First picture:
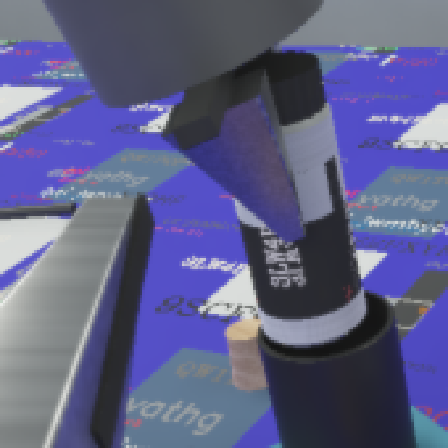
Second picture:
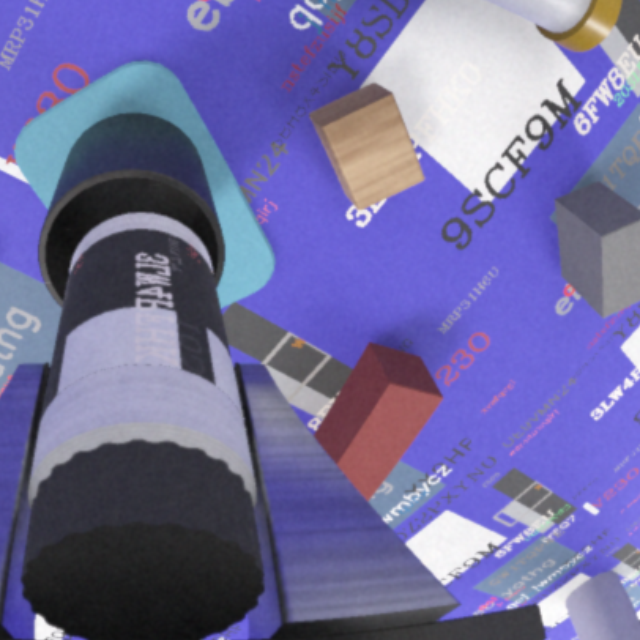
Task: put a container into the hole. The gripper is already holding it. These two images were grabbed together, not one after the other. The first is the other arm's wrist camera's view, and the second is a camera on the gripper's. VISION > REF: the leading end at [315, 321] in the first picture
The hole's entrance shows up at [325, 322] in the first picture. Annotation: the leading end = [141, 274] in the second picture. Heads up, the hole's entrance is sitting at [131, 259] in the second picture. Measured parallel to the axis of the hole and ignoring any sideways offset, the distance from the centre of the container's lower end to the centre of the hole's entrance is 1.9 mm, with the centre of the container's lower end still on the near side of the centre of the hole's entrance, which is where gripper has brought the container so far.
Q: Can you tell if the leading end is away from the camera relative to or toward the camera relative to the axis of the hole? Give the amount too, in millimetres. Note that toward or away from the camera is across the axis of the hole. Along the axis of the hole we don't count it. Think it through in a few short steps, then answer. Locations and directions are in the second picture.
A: The second picture: leading end at [141, 274], hole at [131, 259]
The first picture: leading end at [315, 321], hole at [325, 322]
Let g be the gap along the axis, d the offset away from the second picture's camera, and s the offset to the right in the second picture
s ≈ 2.1 mm
In the second picture it looks 3.1 mm out along the axis: 0.46 g + 0.89 d - 0.02 s = 3.1
In the first picture it looks 0.7 mm out along the axis: 0.87 g + 0.06 d - 0.49 s = 0.7
Solving: g = 1.8 mm, d = 2.6 mm
Answer: 2.6 mm away
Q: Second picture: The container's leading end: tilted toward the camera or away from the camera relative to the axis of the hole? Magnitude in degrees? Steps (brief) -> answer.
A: Leading end at [141, 274]
50 mm back along its center line: [142, 436]
If it were straight, that would be at [141, 436]
The difference has a component of 0.6 px toward the camera
At about 4.85 px/mm, that's 0.6 / 4.85 = 0.1 mm
Its rear end leans asin(0.1 / 50) = 0° that way
Answer: 0 degrees
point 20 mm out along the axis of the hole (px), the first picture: [313, 261]
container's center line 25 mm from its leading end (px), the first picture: [300, 245]
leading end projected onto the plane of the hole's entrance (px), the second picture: [141, 270]
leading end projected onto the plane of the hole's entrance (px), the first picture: [316, 327]
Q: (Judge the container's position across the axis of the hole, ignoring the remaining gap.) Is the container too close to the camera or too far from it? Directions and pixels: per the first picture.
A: Too close
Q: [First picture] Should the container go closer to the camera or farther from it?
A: Farther
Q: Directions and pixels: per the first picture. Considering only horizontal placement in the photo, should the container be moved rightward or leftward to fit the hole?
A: It should be moved rightward.
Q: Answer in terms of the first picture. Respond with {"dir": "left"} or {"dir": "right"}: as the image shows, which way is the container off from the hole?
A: {"dir": "left"}
